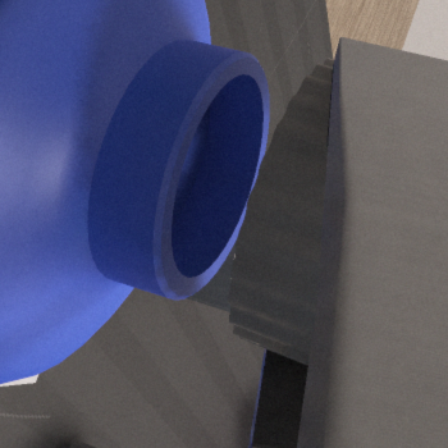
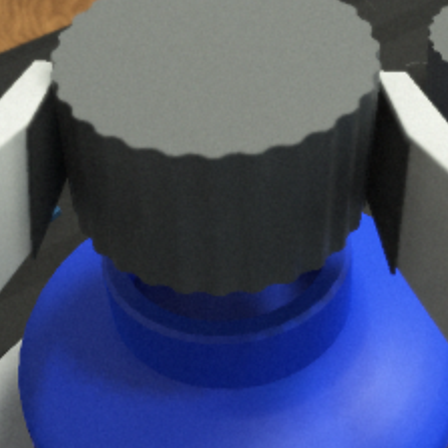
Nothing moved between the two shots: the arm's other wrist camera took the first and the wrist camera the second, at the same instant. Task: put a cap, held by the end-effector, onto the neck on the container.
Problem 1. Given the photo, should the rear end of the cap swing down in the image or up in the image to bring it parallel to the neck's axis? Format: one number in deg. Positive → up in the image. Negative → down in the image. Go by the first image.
3
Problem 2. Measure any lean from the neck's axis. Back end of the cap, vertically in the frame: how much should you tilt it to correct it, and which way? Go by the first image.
3°, up
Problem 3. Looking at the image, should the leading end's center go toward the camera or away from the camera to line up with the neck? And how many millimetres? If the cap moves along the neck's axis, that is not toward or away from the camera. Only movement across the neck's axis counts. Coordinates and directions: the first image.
0.2 mm away
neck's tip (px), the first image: (222, 173)
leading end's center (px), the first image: (294, 193)
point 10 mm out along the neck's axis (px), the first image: (275, 187)
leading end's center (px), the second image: (217, 182)
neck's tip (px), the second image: (224, 240)
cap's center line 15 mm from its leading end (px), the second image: (215, 112)
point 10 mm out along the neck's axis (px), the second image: (219, 198)
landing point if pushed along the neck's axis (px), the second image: (224, 241)
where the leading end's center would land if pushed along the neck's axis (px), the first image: (222, 174)
